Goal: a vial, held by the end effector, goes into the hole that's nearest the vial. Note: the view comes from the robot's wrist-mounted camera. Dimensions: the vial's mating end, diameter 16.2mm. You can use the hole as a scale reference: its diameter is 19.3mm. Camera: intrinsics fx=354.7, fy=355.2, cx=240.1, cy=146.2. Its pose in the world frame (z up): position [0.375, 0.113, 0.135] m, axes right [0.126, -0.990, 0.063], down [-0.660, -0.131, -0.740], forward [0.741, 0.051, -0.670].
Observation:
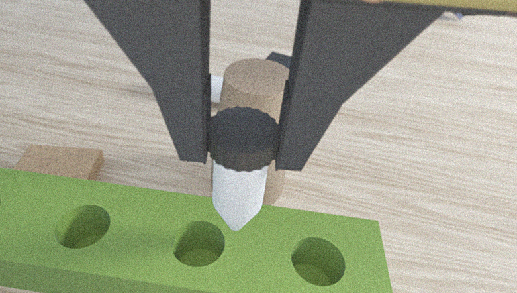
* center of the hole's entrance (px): [198, 242]
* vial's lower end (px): [235, 226]
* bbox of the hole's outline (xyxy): [171, 220, 225, 267]
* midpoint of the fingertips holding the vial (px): [241, 155]
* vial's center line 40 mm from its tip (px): [242, 141]
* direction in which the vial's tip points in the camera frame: [-0.06, 0.74, 0.67]
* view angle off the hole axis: 33°
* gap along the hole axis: 7.5 mm
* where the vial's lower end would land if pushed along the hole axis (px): [234, 238]
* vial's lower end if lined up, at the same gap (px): [198, 230]

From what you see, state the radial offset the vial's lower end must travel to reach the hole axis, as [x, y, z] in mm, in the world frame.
[-4.1, 12.5, 0.0]

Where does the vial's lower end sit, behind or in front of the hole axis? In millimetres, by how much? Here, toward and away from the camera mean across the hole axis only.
behind, 2.1 mm

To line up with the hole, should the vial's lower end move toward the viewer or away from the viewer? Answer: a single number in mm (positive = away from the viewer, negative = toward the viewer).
-2.1

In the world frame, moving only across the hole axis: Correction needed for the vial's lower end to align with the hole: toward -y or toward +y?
+y

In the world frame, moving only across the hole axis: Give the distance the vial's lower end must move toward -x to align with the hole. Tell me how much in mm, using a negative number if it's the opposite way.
4.1

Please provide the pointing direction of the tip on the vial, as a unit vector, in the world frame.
[0.00, 0.00, -1.00]
